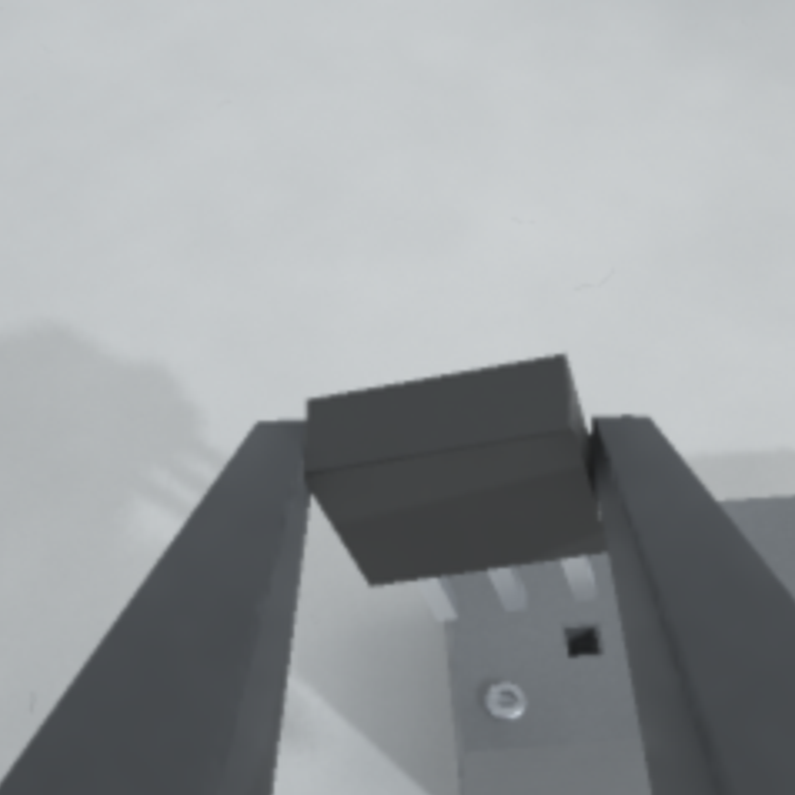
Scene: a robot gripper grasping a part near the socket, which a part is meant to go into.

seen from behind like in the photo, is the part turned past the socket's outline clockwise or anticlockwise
clockwise
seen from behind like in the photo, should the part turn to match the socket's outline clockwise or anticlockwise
anticlockwise
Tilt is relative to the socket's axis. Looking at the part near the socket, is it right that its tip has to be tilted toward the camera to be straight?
Yes
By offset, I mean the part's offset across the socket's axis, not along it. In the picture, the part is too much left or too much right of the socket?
Too much left
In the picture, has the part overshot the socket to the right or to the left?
It has overshot to the left.
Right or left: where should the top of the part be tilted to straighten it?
right
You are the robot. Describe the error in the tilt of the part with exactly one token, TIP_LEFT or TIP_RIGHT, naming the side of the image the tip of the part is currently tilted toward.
TIP_RIGHT
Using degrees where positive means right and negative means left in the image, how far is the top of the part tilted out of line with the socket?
-13°
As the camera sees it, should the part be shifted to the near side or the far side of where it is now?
the far side
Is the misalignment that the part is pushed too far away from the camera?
No
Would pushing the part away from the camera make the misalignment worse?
No
